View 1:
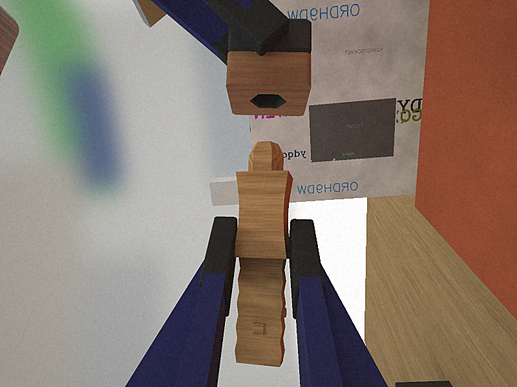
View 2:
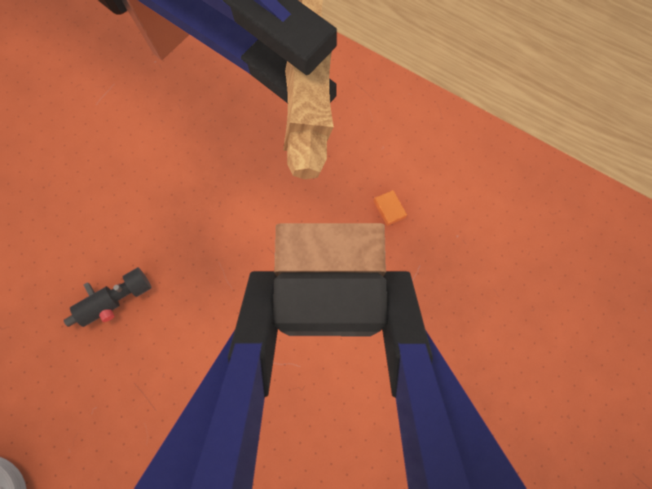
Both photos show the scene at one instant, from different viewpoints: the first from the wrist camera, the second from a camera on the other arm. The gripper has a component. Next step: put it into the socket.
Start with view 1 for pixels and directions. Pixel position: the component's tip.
[266, 144]
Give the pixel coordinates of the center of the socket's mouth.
[268, 101]
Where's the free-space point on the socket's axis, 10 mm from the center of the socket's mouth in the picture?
[267, 129]
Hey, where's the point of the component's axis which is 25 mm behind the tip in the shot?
[263, 222]
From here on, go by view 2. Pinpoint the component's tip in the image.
[306, 174]
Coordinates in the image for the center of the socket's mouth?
[330, 238]
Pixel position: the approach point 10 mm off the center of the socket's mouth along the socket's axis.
[330, 201]
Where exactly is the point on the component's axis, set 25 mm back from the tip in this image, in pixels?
[307, 89]
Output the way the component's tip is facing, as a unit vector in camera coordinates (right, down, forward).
[0.00, 0.97, -0.24]
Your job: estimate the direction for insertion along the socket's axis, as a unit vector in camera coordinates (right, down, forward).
[0.00, 0.97, -0.24]
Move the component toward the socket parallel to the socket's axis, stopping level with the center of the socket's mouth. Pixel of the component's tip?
[305, 238]
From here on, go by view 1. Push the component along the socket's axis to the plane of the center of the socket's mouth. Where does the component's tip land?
[267, 93]
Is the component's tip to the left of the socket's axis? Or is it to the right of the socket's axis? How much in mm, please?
0 mm
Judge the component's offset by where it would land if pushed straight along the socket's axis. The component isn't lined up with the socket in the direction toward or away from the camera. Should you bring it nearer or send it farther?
Farther
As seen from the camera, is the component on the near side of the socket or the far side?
near
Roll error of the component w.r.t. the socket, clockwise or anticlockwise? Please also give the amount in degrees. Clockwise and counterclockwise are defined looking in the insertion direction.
11.8 degrees anticlockwise
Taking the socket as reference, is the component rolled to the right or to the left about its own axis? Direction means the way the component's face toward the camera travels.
Left
